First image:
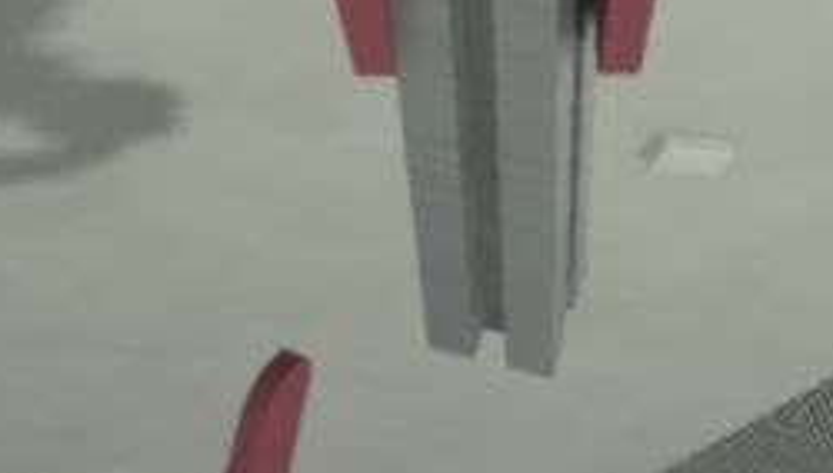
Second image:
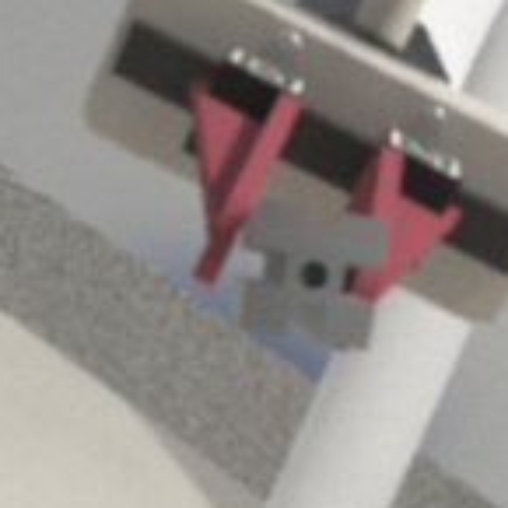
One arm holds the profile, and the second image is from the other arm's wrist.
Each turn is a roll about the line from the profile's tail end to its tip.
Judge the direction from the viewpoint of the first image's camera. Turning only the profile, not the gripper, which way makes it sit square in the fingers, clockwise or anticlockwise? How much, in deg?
anticlockwise, 17 deg
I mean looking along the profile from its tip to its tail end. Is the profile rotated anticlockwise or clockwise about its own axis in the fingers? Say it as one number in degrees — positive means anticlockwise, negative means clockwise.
17
